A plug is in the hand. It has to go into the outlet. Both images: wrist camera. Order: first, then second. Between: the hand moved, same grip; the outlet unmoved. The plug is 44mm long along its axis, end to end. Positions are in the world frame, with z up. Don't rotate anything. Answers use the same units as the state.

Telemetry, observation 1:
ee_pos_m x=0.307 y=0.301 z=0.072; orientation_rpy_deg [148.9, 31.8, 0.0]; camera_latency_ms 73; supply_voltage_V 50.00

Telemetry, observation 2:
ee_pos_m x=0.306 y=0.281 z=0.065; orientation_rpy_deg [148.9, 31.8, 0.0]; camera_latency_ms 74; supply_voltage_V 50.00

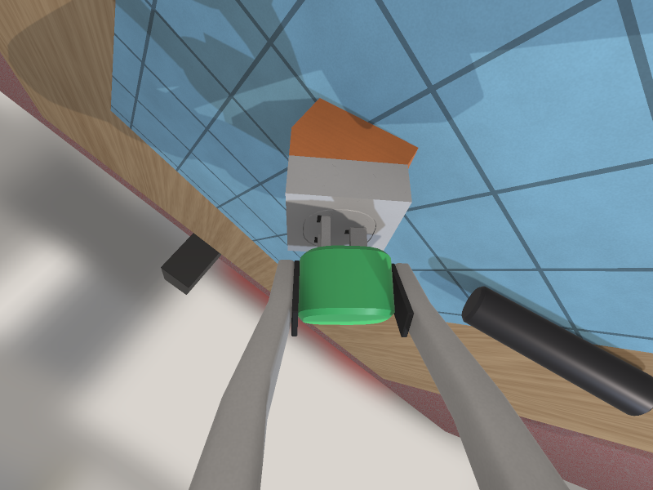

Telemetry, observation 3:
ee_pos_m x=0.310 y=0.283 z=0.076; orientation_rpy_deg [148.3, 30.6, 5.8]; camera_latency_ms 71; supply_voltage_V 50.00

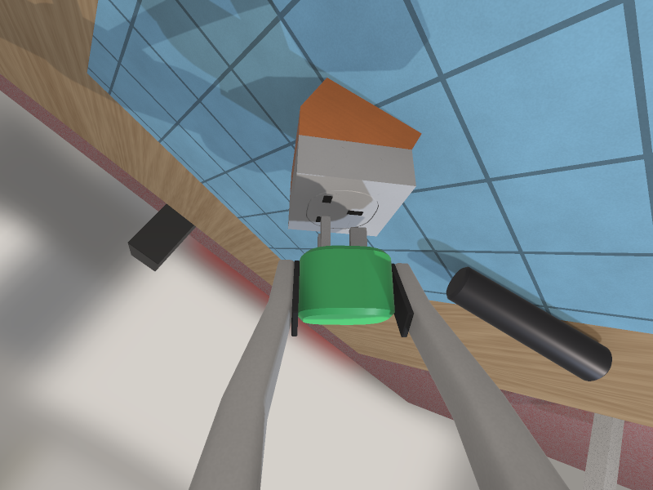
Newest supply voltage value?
50.00 V
